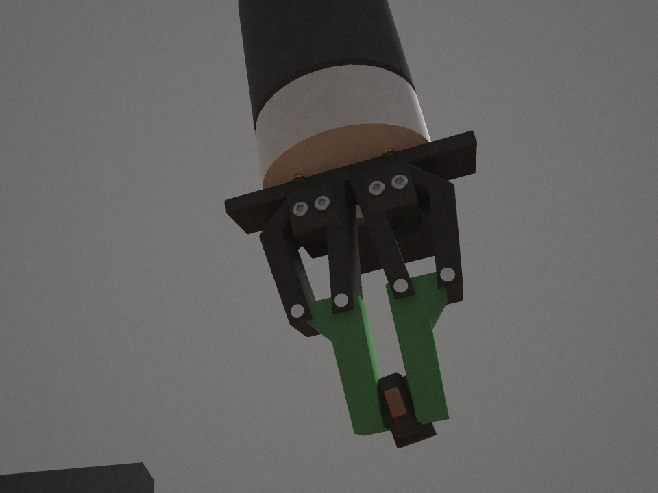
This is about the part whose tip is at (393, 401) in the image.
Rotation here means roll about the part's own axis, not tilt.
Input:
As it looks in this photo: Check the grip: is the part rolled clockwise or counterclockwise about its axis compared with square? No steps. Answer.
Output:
counterclockwise
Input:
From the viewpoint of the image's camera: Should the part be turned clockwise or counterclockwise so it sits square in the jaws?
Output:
clockwise
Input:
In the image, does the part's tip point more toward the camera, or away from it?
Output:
toward
